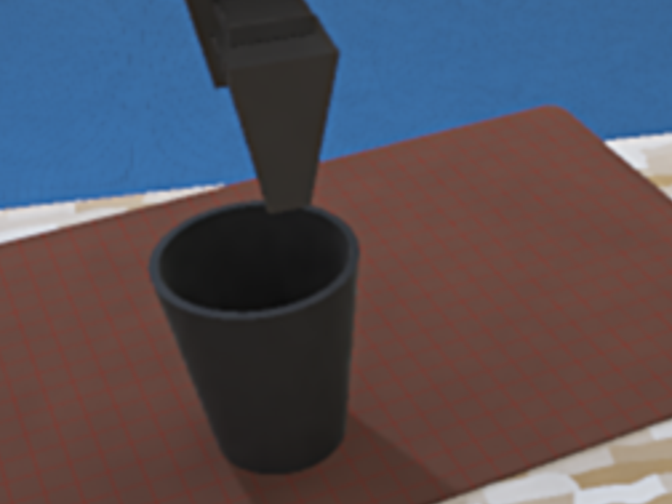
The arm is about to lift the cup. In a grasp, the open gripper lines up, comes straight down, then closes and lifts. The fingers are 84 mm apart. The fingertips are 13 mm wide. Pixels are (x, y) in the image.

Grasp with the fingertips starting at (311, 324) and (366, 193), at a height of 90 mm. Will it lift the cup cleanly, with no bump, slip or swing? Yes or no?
No
